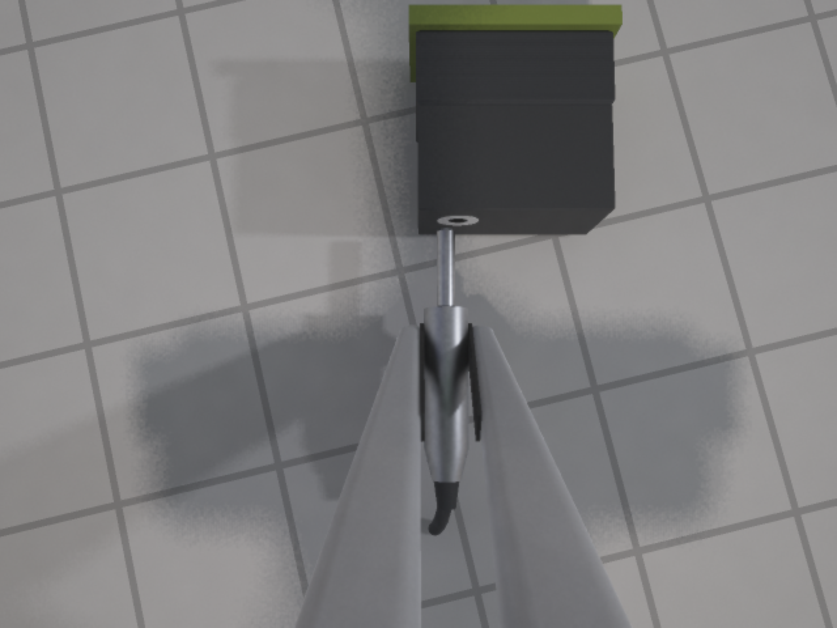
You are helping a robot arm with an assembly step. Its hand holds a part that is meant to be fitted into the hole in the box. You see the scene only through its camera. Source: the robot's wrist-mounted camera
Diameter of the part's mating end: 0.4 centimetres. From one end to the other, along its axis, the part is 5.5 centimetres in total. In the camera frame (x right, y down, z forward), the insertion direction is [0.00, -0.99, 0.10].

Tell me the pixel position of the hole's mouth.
(458,220)
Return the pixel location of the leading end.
(445,229)
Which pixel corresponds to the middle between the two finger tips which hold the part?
(445,335)
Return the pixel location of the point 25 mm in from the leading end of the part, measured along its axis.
(446,340)
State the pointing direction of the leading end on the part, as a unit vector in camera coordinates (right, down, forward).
[0.00, -0.99, 0.10]
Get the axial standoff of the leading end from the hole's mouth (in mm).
1
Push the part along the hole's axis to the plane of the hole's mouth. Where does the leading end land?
(445,223)
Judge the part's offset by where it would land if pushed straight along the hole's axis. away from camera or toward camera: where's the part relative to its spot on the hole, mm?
away from camera, 3 mm
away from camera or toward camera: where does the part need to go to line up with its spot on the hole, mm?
toward camera, 3 mm
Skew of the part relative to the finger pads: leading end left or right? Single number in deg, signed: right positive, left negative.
0
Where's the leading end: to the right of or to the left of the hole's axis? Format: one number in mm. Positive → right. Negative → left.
-3
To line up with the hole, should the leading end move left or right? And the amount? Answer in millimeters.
3 mm right
